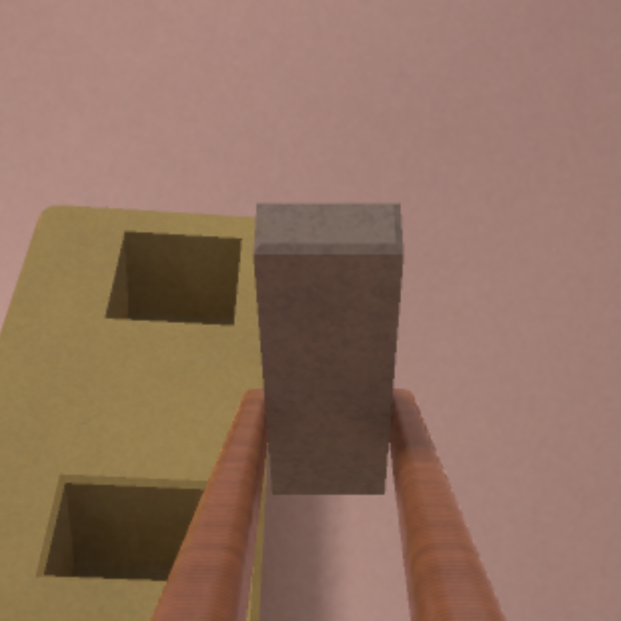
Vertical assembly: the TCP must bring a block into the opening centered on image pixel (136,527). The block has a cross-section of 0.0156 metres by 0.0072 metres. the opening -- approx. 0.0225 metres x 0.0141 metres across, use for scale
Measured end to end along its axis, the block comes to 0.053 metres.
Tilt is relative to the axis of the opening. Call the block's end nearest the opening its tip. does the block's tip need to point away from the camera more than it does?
no
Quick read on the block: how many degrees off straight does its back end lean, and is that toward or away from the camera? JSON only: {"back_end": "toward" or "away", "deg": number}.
{"back_end": "toward", "deg": 6}
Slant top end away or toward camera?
away
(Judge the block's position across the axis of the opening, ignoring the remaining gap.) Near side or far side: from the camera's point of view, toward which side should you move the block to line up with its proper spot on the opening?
Near side
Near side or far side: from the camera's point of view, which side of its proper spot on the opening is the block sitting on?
Far side
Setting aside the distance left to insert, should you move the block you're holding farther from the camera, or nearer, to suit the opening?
Nearer
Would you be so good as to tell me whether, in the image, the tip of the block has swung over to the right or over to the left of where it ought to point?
It has swung 5° over to the right.
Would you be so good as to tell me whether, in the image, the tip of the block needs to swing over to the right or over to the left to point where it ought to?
It needs to swing 5° over to the left.
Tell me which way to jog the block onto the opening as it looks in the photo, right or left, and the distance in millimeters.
Left, 26.4 millimeters
